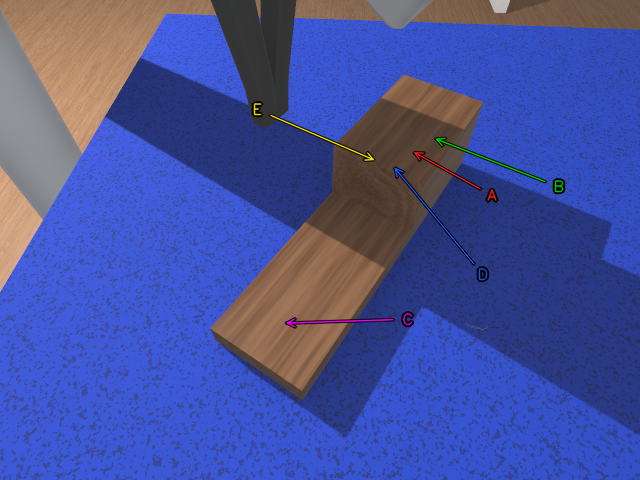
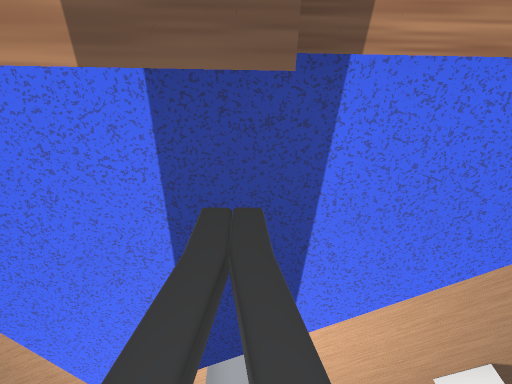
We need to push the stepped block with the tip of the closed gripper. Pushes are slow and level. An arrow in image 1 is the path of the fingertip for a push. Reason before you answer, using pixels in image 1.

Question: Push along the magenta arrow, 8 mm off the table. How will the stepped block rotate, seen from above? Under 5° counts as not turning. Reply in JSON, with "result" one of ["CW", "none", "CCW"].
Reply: Center of mass: (385, 184)
Path: (393, 319) to (287, 323)
Looking along the push, its line passes 69 mm left of the center of mass.
Pushing on the left turns it clockwise.
Answer: {"result": "CW"}
